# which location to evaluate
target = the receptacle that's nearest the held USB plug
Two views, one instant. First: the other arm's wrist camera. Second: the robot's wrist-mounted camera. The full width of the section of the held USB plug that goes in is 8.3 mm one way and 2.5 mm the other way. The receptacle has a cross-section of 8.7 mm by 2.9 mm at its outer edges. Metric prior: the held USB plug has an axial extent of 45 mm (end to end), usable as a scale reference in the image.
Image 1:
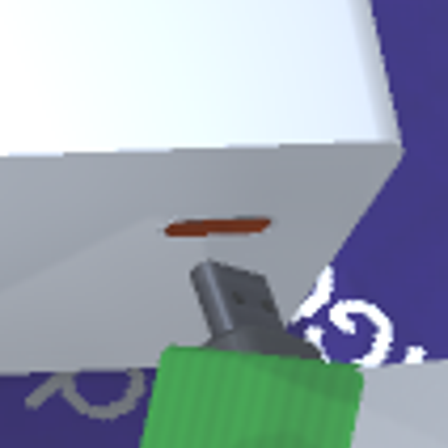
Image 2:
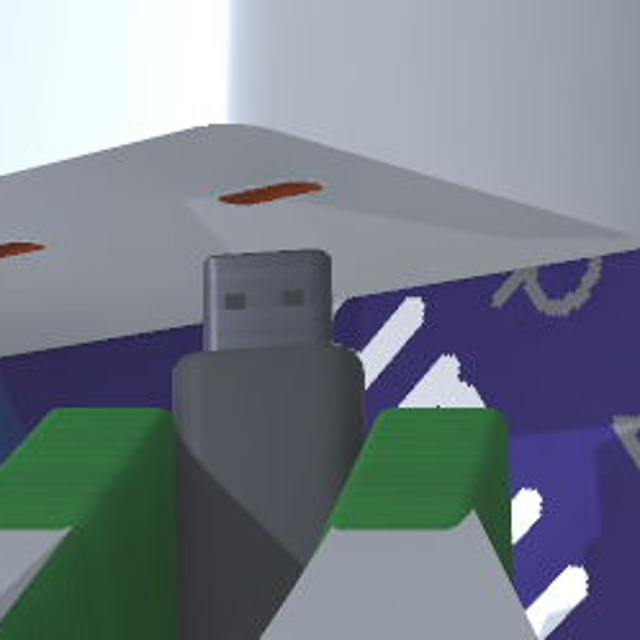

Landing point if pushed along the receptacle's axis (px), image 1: (217, 226)
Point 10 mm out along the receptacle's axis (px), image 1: (238, 340)

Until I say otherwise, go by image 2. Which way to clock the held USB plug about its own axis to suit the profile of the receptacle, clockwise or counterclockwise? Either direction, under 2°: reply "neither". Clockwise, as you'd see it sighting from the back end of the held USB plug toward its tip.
Counterclockwise
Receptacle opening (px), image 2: (270, 193)
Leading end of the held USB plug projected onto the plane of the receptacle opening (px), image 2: (268, 192)
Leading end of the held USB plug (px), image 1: (227, 274)
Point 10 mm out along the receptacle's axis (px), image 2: (266, 345)
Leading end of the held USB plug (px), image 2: (267, 257)

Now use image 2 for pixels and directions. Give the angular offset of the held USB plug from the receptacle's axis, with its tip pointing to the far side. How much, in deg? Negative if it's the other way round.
+8

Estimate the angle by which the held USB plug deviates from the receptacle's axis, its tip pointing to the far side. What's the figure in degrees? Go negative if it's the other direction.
+8
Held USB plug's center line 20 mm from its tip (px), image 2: (272, 559)

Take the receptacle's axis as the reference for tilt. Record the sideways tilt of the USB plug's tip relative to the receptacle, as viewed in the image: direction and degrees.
Left, 2°

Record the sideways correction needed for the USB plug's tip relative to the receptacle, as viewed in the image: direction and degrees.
Right, 2°
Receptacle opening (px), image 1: (217, 227)

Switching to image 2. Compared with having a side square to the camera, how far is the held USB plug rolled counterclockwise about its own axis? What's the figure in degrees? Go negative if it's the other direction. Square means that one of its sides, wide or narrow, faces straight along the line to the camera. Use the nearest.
+11
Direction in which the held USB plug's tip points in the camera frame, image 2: [-0.07, -0.97, 0.24]
